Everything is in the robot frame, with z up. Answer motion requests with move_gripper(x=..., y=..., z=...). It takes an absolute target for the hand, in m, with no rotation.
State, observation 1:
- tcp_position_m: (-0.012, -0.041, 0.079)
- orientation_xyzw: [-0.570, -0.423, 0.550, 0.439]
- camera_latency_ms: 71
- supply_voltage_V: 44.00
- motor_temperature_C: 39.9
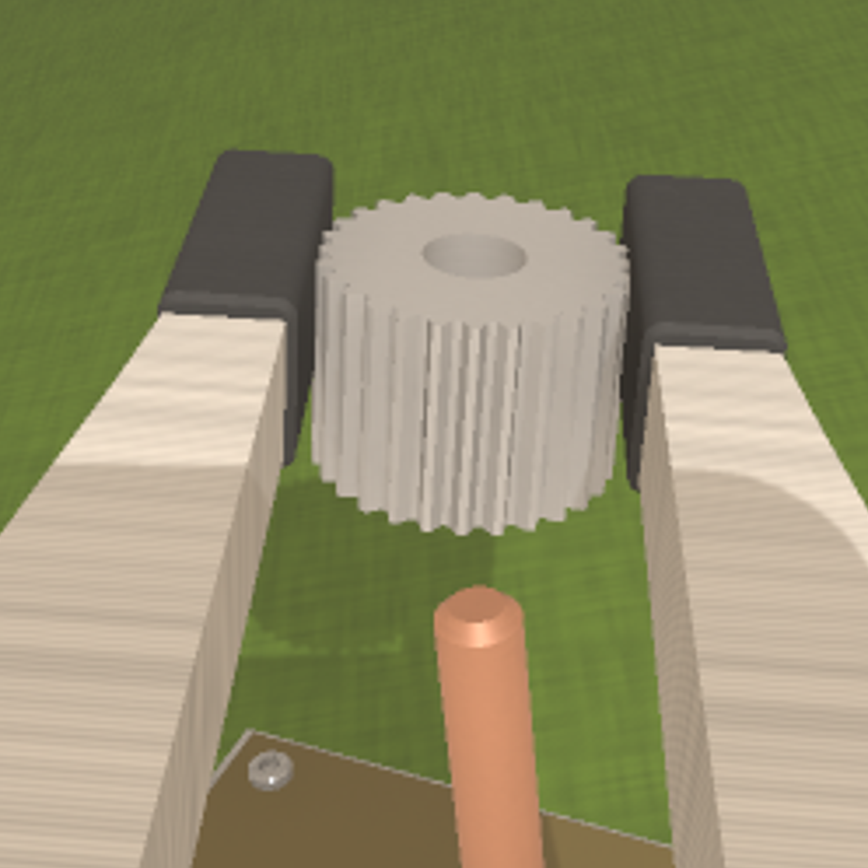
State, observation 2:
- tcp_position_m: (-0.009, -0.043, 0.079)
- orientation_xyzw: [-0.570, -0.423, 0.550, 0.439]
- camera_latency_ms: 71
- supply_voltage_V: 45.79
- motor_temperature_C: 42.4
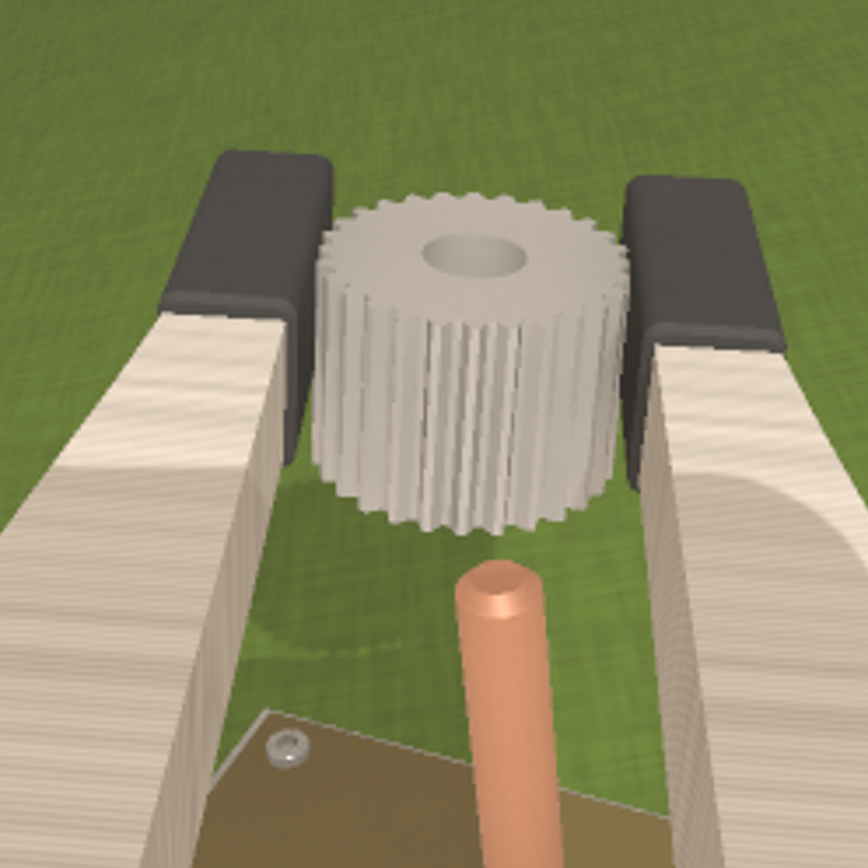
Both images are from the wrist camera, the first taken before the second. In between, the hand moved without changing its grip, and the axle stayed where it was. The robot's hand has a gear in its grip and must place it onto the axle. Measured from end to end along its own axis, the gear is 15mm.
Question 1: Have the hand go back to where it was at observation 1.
move_gripper(x=-0.012, y=-0.041, z=0.079)

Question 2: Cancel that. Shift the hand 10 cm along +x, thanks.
move_gripper(x=0.091, y=-0.043, z=0.079)
